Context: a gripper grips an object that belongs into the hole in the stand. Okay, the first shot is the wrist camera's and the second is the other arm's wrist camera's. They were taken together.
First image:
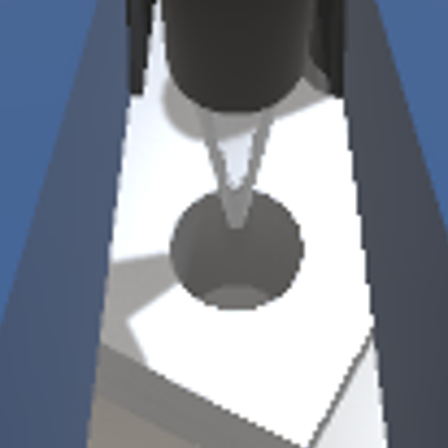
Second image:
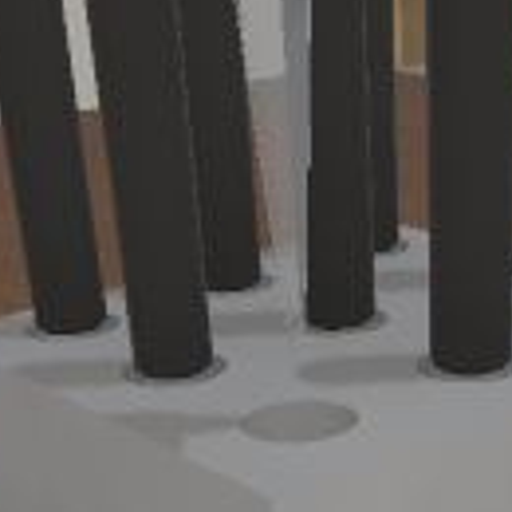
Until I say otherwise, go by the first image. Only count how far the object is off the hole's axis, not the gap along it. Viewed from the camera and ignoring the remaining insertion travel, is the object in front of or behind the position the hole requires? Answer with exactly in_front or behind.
behind
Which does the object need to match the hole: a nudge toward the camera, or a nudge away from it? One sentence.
It needs a nudge toward the camera.
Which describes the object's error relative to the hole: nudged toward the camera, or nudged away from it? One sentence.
It's nudged away from the camera.
